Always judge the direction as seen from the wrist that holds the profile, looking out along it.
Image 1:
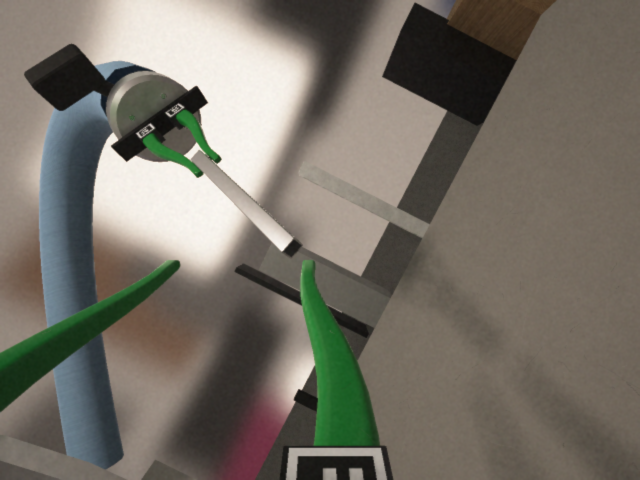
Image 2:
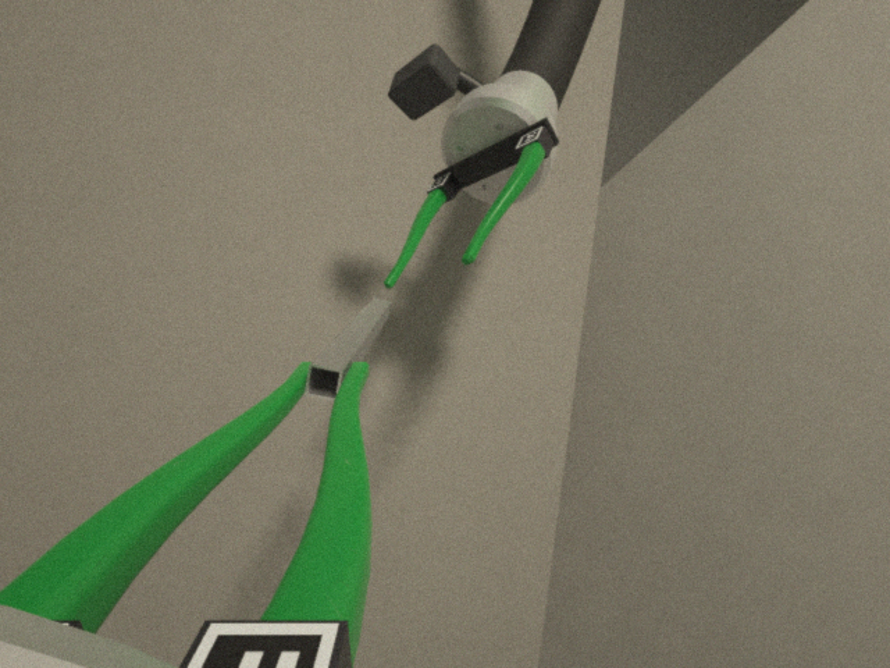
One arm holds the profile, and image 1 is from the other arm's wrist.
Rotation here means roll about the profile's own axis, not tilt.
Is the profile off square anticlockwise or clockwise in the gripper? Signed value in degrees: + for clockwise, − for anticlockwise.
12

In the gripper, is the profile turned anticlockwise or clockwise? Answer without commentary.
Clockwise
